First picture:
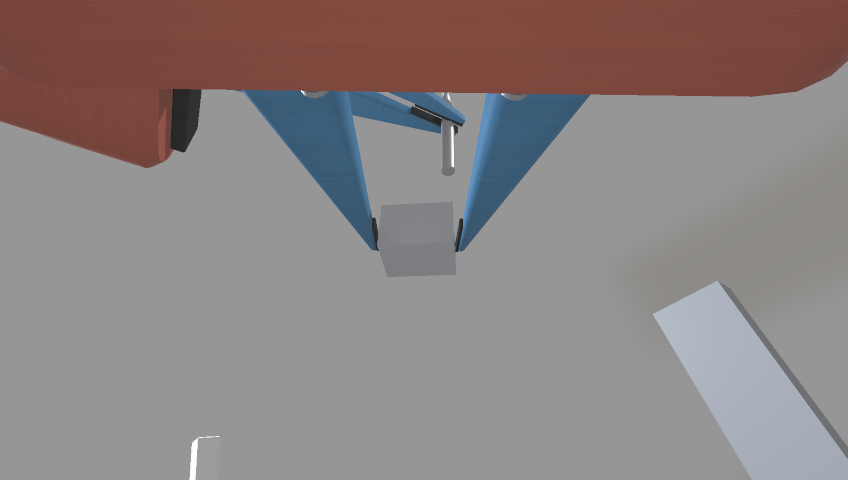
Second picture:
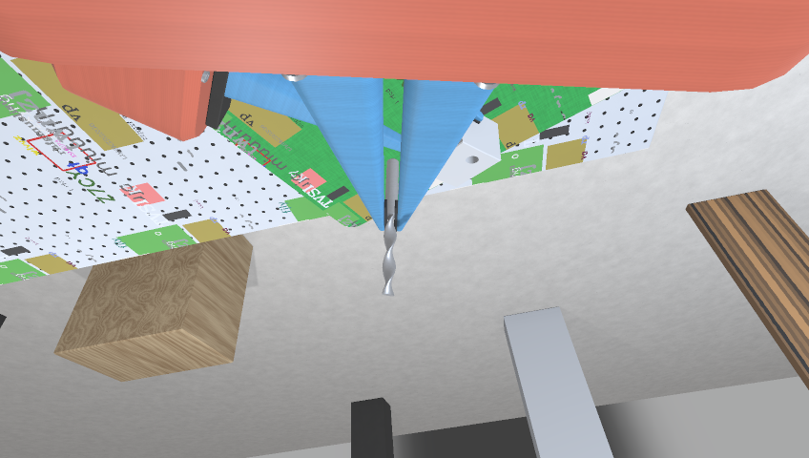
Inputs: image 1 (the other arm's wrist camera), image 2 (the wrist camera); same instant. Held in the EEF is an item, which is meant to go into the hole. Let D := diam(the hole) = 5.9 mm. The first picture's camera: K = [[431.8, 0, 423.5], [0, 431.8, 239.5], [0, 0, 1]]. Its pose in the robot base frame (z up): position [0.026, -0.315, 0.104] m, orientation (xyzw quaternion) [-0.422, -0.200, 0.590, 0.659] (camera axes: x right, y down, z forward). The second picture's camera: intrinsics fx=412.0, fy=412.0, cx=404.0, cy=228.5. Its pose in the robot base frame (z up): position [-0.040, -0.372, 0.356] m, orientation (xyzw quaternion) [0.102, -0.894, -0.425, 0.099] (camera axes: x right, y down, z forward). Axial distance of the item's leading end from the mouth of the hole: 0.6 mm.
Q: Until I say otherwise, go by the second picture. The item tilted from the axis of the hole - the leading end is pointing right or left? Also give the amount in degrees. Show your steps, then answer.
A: Leading end at x=392, y=161
50 mm back along its center line: x=389, y=265
If it were straight, that would be at x=389, y=265
The difference has a component of 0.0 px left
At about 2.47 px/mm, that's 0.0 / 2.47 = 0.0 mm
Its back end leans asin(0.0 / 50) = 0° that way
So: 0 deg
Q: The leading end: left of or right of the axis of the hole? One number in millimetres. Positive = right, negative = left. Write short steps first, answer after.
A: Leading end at x=392, y=161, hole at x=472, y=159
Gap along the axis ≈ 0.6 mm
Pushed straight in, it lands at x=393, y=160
Its miss has a component of 79.1 px left
Scale that way ≈ 2.22 px/mm
Offset = 79.1 / 2.22 = 35.6 mm
So: -35.6
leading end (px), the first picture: x=447, y=171
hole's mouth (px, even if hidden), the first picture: x=403, y=222
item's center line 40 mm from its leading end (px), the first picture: x=447, y=107
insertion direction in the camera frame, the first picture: [-0.03, 0.80, -0.60]
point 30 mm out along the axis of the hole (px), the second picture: x=475, y=219
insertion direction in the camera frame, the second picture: [0.02, -0.91, 0.42]
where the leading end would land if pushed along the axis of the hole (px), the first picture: x=447, y=173
